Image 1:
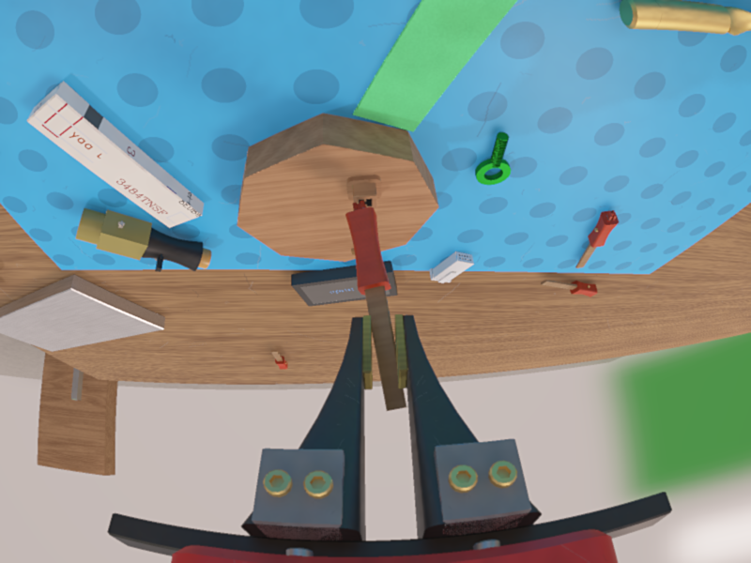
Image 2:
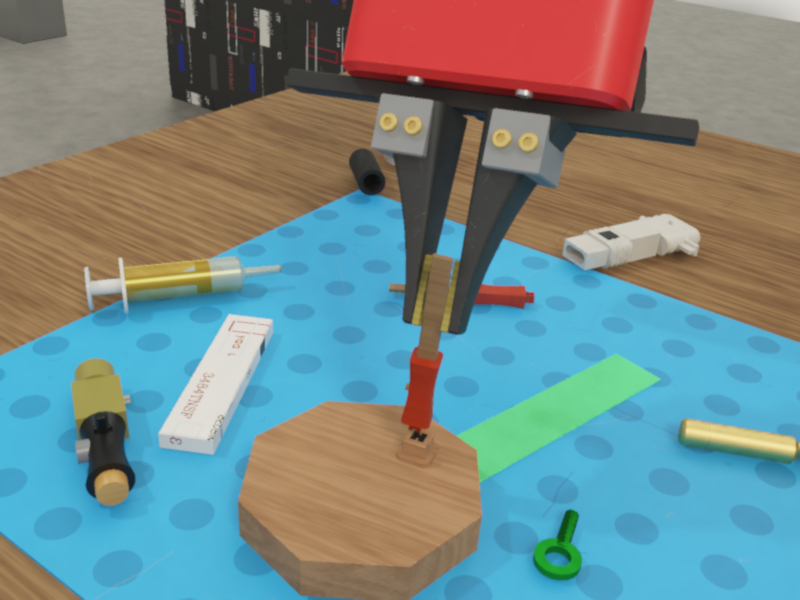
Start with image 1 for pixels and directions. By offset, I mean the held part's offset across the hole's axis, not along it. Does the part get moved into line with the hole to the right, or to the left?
right

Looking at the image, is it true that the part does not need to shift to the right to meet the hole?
No

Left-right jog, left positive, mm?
-2.2 mm

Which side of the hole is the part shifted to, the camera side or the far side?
The camera side, 1.9 mm.

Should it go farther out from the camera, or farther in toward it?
Farther out from the camera, 1.9 mm.

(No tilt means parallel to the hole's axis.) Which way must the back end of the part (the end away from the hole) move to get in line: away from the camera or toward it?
Toward it

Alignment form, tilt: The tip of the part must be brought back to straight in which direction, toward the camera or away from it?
The tip must be brought back 4° away from the camera.

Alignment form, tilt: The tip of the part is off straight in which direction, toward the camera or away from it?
The tip is off straight by 4° toward the camera.

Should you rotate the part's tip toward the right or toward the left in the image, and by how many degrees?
Toward the right, 5°
